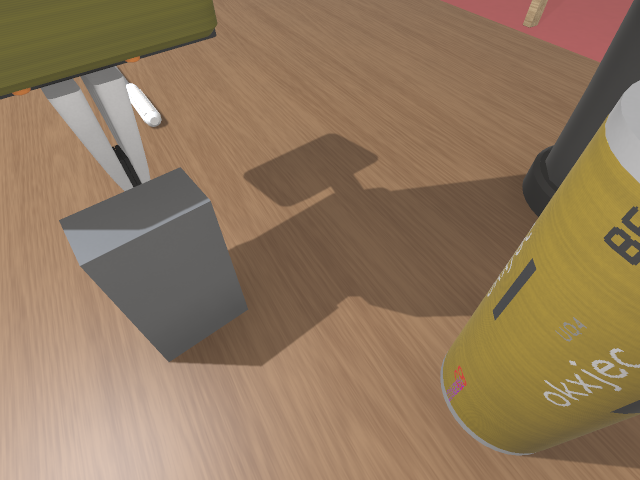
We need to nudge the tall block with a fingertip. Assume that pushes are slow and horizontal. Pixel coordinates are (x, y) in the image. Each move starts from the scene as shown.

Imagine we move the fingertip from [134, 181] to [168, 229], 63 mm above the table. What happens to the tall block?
It starts to tip over.

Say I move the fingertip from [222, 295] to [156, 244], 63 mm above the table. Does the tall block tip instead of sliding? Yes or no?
Yes
